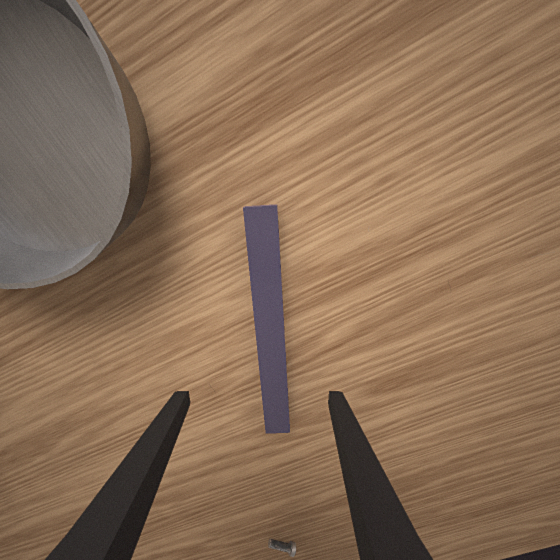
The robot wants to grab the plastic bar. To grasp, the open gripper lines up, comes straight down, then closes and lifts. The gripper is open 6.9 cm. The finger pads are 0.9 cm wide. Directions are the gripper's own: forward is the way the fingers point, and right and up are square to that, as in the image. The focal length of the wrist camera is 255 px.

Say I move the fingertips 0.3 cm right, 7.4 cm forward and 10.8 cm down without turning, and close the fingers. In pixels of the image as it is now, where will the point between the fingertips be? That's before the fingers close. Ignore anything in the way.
(271, 428)

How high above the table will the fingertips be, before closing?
0.5 cm

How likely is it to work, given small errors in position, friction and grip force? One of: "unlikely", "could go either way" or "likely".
could go either way

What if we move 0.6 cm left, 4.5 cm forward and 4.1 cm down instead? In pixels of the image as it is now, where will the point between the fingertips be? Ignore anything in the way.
(256, 393)

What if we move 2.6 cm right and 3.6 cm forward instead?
(304, 353)

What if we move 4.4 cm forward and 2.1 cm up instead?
(263, 316)
